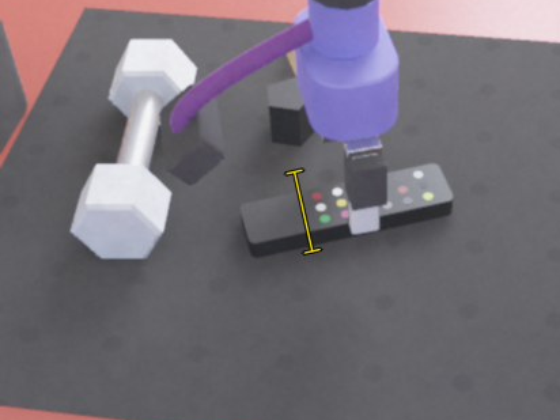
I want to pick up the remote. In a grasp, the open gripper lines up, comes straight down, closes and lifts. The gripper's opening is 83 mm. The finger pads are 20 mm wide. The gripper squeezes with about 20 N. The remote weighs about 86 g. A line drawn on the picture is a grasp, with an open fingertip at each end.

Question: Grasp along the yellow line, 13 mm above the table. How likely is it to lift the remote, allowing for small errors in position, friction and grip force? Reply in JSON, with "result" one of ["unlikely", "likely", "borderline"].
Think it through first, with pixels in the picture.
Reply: Open fingertips: [294, 171] and [312, 251]
Way in: clear.
The fingers overlap it by 4 mm from their tips.
Width at the pads: 41 mm
Once gripped, the pads press on it head-on.
Weight: about 86 g
Center of mass: [347, 209], 33 mm horizontally from the middle of where it's gripped
The pads can hold that.
Answer: {"result": "likely"}
